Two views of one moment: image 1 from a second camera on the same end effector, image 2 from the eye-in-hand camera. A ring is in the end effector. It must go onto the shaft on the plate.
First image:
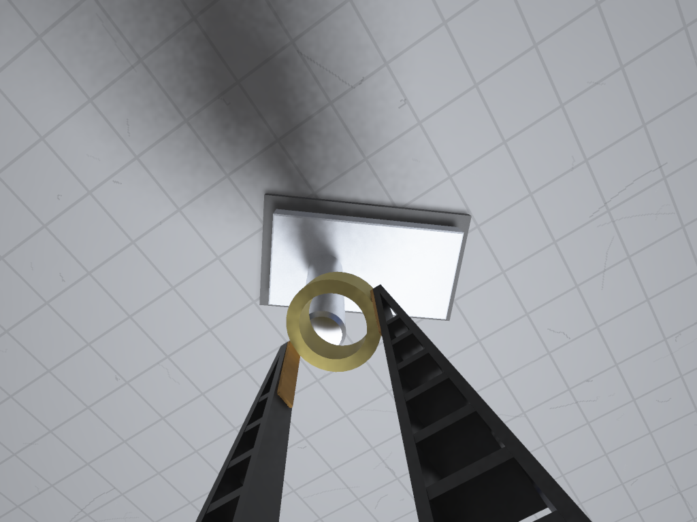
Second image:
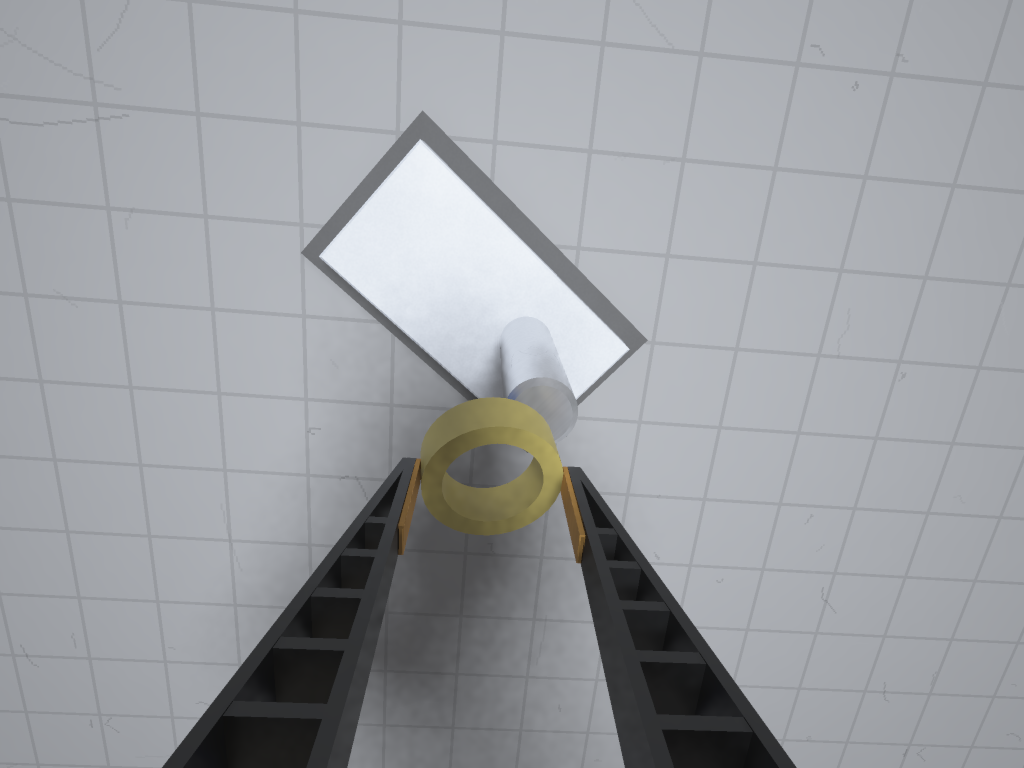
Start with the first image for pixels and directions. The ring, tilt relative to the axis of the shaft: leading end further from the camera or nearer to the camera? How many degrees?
Further, 7°

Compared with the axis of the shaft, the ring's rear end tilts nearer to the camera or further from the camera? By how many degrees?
Nearer, 7°

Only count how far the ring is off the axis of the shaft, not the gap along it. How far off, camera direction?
11.4 mm too close to the camera.

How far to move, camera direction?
11.4 mm away from the camera.

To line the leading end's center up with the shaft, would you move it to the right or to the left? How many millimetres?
Left, 5.8 mm

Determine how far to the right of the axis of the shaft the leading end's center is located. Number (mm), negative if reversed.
+5.8

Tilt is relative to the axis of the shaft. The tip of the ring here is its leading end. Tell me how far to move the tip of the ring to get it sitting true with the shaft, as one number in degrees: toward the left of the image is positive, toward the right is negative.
13°

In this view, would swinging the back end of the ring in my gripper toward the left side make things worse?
Yes
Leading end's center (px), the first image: (340, 315)
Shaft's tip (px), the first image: (321, 334)
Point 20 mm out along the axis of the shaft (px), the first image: (319, 368)
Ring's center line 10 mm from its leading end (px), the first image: (332, 326)
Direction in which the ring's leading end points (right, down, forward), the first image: [0.20, -0.20, 0.96]
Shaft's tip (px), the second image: (541, 415)
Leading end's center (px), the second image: (487, 452)
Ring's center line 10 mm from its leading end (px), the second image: (493, 484)
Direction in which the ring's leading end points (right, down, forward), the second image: [-0.14, -0.53, 0.84]
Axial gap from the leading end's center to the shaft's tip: 8.0 mm
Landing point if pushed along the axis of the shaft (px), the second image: (488, 436)
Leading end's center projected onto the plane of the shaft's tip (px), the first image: (339, 304)

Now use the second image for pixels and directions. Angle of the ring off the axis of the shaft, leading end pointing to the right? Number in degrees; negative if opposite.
-5

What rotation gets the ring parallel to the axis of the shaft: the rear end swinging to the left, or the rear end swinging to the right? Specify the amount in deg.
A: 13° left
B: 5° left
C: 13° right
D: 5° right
B
